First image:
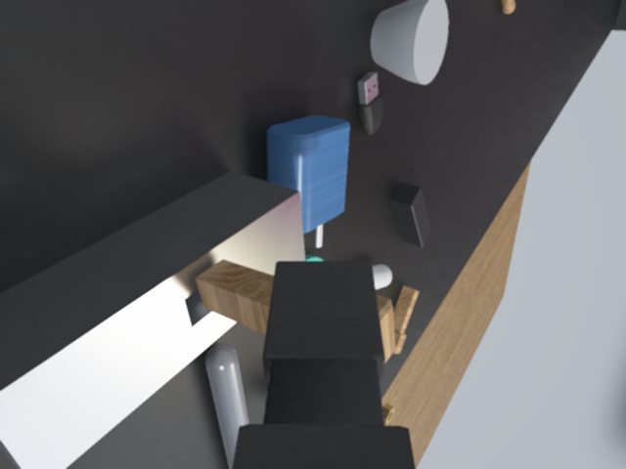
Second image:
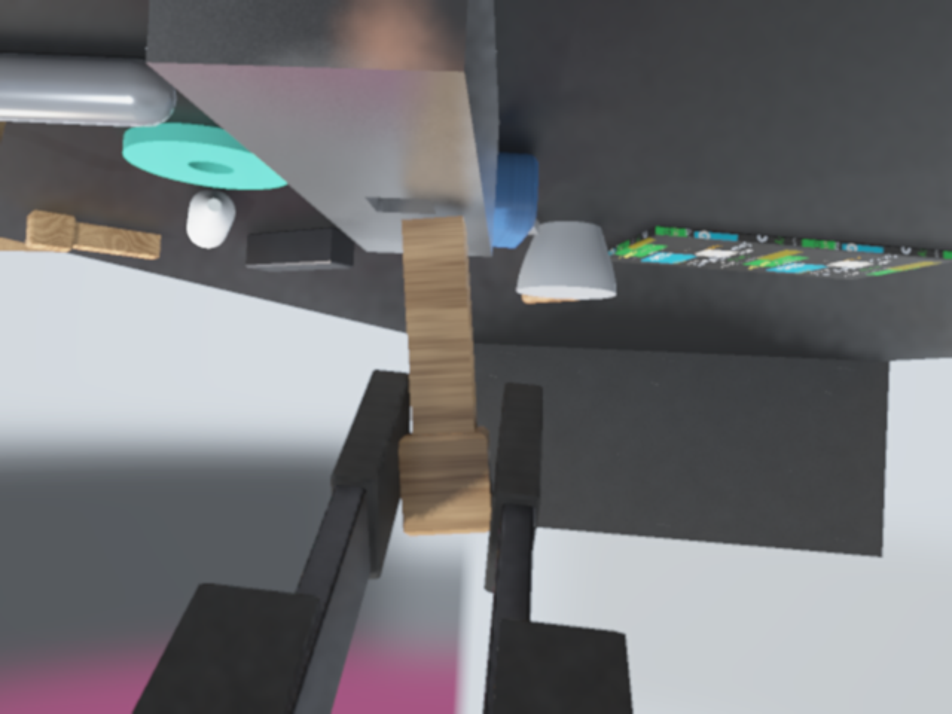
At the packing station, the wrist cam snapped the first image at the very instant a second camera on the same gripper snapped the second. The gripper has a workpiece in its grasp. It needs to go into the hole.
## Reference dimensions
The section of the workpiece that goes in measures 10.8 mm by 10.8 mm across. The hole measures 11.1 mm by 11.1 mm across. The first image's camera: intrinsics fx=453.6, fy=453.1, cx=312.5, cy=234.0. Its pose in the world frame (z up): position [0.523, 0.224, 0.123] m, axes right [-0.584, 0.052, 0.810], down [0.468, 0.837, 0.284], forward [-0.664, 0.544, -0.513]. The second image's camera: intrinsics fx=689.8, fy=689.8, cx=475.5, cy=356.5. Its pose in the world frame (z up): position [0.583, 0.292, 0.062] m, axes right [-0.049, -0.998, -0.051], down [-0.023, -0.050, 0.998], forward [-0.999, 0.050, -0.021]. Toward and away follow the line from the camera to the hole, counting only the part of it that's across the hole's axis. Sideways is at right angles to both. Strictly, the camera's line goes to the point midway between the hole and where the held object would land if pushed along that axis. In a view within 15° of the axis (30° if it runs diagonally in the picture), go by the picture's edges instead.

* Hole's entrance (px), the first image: (202, 303)
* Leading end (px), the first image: (213, 283)
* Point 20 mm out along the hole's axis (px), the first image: (252, 329)
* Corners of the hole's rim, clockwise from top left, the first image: (183, 299), (212, 278), (218, 306), (191, 328)
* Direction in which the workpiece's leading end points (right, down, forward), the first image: [-0.80, -0.19, 0.57]
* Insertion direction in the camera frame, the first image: [-0.81, -0.28, 0.51]
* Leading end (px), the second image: (435, 224)
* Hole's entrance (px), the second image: (401, 206)
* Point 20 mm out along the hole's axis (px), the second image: (395, 318)
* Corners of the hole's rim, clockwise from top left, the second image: (364, 196), (429, 199), (436, 214), (376, 212)
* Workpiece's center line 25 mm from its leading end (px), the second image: (442, 361)
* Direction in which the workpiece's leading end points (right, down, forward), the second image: [-0.05, -1.00, 0.02]
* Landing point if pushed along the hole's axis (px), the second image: (435, 212)
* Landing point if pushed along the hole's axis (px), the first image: (208, 281)
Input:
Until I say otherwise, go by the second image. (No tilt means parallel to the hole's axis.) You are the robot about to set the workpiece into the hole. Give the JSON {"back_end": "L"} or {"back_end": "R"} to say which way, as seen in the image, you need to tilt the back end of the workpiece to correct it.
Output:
{"back_end": "L"}
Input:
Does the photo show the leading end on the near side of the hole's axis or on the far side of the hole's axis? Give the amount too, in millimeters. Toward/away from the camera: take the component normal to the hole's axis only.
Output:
3.1 mm to the far side
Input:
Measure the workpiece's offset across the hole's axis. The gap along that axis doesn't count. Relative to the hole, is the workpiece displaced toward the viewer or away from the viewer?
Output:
Away from the viewer
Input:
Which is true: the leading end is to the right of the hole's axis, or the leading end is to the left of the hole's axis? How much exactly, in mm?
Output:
6.1 mm right
